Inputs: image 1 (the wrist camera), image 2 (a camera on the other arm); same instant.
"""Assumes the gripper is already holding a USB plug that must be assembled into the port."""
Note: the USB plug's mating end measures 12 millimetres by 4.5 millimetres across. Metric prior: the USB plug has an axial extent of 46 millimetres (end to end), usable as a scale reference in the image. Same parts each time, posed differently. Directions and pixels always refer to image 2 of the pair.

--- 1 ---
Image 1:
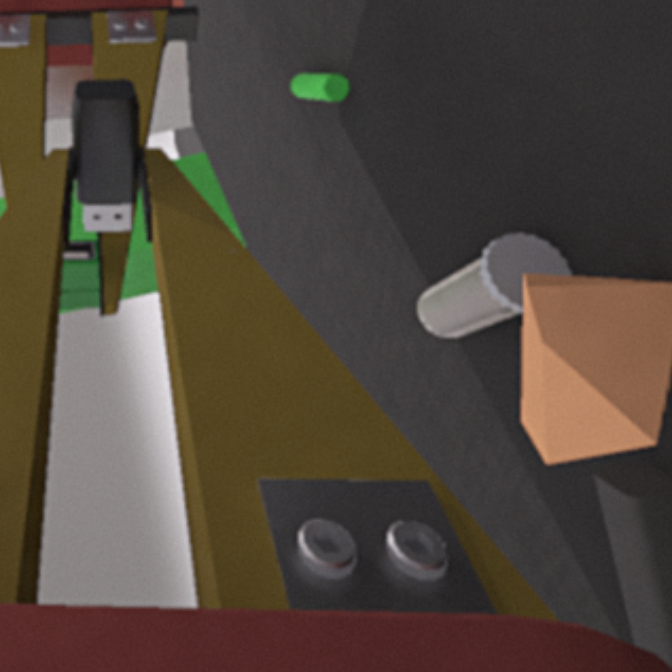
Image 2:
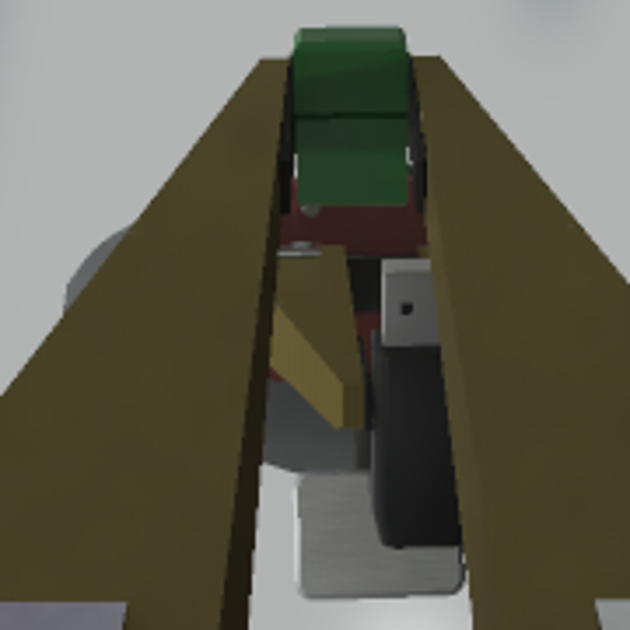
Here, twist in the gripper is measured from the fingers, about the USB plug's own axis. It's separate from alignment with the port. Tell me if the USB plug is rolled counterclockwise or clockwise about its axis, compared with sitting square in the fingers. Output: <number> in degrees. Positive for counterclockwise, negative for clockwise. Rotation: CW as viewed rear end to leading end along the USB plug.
0
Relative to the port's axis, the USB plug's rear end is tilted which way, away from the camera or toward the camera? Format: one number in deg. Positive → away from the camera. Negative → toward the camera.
-2
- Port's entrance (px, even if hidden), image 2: (352, 193)

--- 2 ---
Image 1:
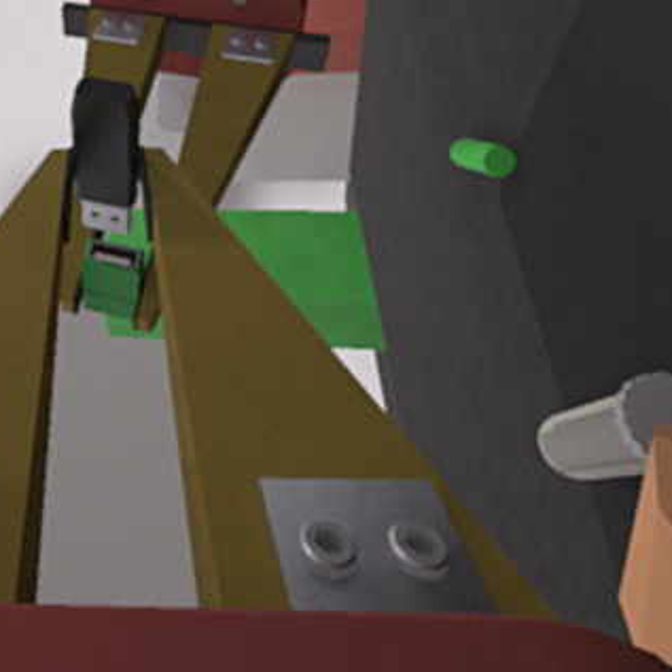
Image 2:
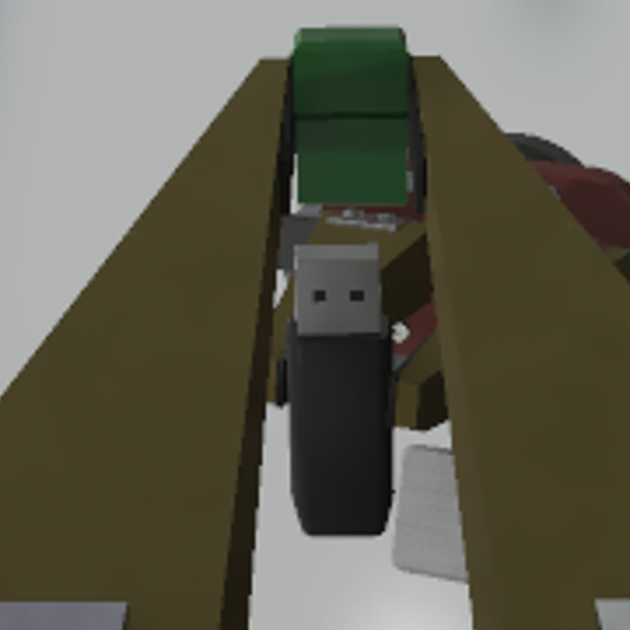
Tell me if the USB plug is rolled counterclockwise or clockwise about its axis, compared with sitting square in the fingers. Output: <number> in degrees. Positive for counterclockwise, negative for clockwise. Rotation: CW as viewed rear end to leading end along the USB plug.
-17
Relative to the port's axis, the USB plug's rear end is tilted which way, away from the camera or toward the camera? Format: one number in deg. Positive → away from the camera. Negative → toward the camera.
0
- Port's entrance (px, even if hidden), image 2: (352, 193)

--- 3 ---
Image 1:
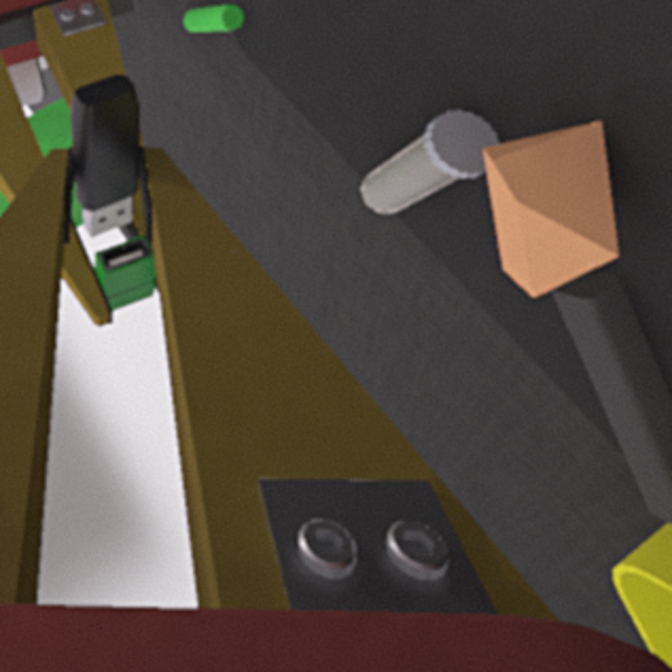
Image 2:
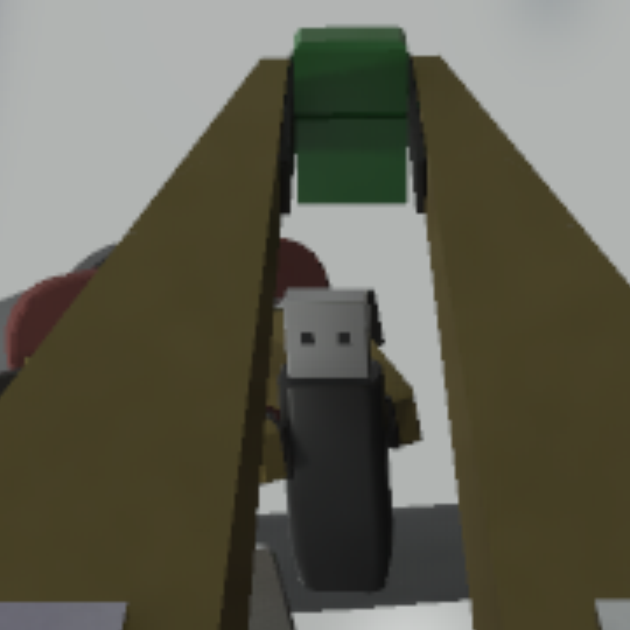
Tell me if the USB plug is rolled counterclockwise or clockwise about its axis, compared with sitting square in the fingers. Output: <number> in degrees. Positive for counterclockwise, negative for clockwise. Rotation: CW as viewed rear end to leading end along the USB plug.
27
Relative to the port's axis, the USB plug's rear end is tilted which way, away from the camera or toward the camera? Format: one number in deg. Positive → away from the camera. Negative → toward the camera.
-6
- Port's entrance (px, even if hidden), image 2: (352, 193)
